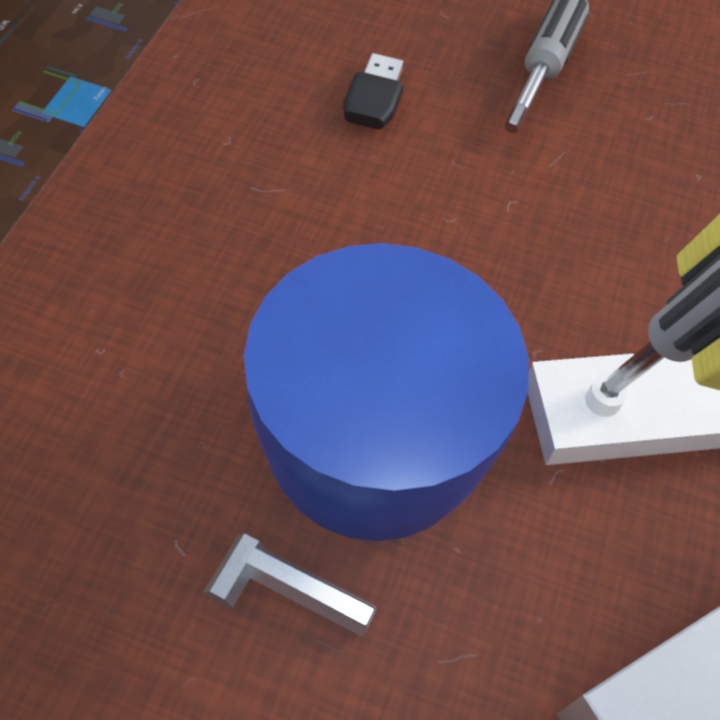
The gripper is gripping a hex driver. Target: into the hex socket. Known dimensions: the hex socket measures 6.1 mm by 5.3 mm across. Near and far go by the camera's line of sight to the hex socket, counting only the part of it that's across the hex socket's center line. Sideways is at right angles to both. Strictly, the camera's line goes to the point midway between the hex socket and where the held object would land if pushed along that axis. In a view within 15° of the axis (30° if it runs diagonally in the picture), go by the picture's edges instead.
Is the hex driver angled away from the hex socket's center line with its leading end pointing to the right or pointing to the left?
left
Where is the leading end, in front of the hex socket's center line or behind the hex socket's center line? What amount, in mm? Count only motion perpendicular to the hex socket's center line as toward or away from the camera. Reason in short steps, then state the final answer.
Leading end at (613, 384), hex socket at (610, 389)
Gap along the axis ≈ 1.6 mm
Pushed straight in, it lands at (611, 387)
Its miss has a component of 2.5 px away from the viewer
Scale that way ≈ 2.96 px/mm
Offset = 2.5 / 2.96 = 0.8 mm
Final answer: behind, 0.8 mm
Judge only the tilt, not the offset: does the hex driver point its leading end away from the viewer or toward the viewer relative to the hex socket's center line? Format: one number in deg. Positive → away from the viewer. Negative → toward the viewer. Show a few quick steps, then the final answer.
Leading end at (613, 384)
50 mm back along its center line: (704, 312)
If it were straight, that would be at (676, 280)
The difference has a component of 12.9 px toward the viewer
At about 3.34 px/mm, that's 12.9 / 3.34 = 3.9 mm
Its upper end leans asin(3.9 / 50) = 4° that way, so its leading end points away from the viewer
Final answer: 4
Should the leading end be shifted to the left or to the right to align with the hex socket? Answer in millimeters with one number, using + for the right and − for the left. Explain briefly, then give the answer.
Leading end at (613, 384), hex socket at (610, 389)
Gap along the axis ≈ 1.6 mm
Pushed straight in, it lands at (611, 387)
Its miss has a component of 0.1 px to the right
Scale that way ≈ 3.67 px/mm
Offset = 0.1 / 3.67 = 0.0 mm
Final answer: 0.0
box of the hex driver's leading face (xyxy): [604, 376, 622, 393]
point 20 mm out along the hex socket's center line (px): (632, 352)
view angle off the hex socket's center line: 34°
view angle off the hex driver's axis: 32°
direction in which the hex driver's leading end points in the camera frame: [-0.17, 0.36, 0.92]
